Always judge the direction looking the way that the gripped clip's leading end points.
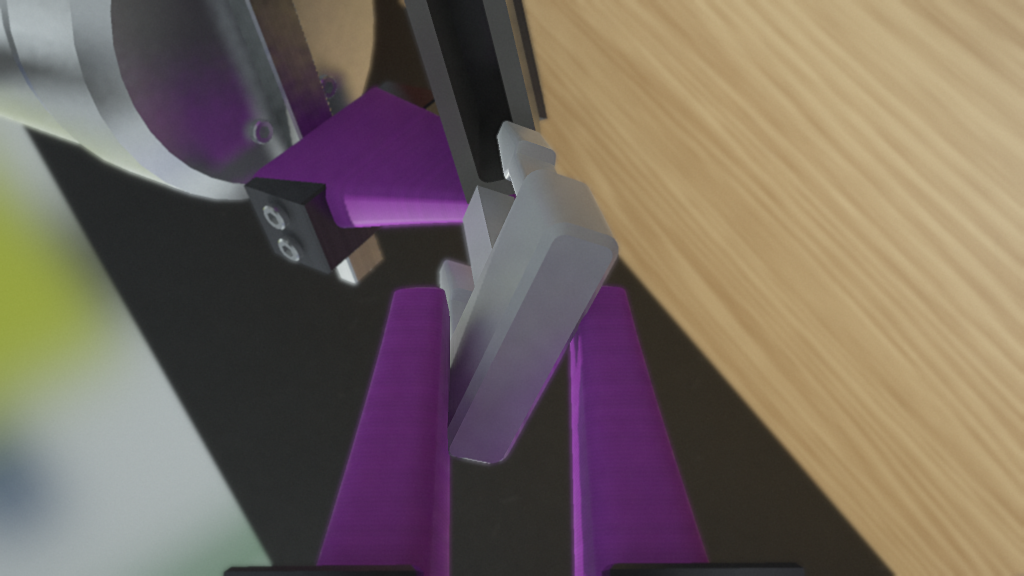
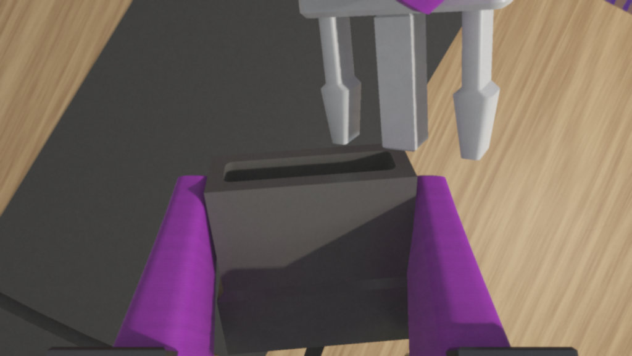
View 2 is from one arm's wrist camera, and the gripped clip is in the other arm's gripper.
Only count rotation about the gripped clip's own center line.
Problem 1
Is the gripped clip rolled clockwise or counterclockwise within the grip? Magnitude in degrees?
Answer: clockwise, 23.4°
